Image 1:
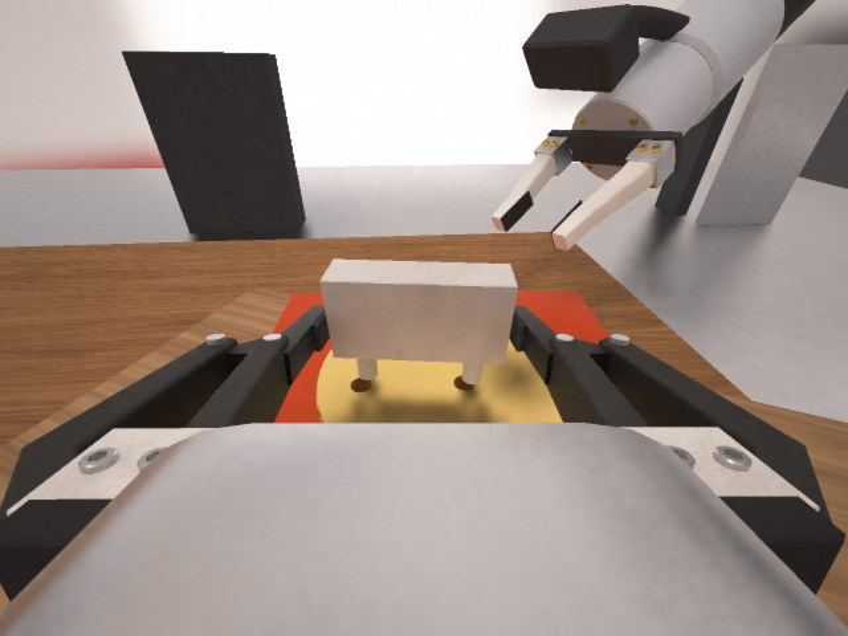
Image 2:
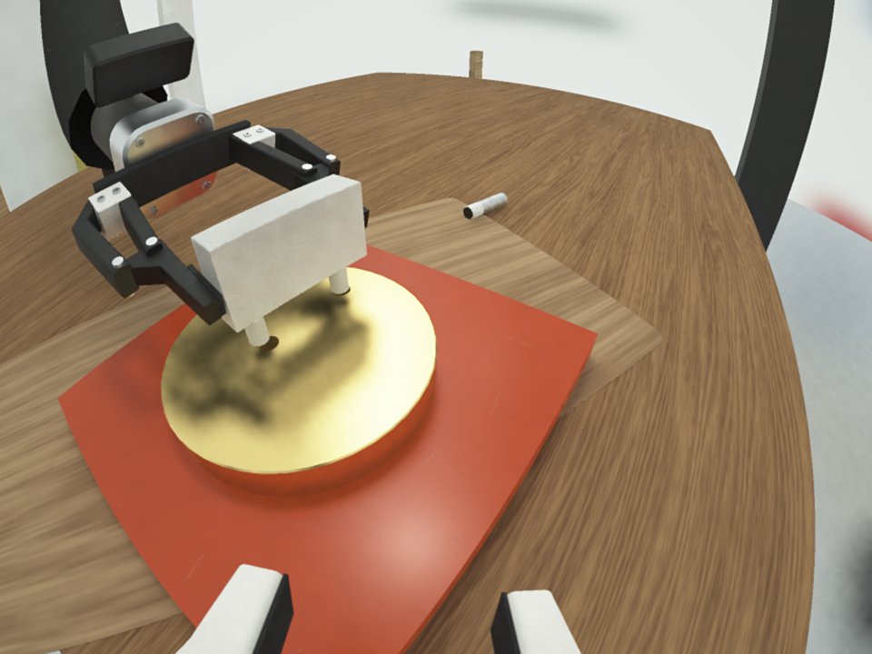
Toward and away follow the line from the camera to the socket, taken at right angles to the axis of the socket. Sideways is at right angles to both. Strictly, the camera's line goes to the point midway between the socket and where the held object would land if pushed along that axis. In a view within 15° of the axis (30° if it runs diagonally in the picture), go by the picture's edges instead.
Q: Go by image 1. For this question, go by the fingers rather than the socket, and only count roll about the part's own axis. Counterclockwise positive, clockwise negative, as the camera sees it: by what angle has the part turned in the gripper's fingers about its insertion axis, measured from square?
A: -3.7°
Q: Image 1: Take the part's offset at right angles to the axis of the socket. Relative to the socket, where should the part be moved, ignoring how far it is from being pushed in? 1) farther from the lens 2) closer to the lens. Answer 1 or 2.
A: 2
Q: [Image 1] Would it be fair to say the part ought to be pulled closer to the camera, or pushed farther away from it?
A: pulled
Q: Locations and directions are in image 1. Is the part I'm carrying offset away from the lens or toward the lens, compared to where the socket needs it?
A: It's offset away from the lens.
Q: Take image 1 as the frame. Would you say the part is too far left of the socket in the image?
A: No
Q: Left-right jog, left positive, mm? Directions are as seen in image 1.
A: 2.9 mm
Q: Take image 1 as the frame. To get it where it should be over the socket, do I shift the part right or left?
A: left
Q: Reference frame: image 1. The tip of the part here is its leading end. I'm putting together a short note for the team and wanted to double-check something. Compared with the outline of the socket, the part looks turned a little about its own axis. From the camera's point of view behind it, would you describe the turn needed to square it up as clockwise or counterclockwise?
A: Counterclockwise
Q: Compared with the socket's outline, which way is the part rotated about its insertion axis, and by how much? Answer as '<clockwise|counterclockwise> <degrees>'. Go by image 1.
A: clockwise 4.9
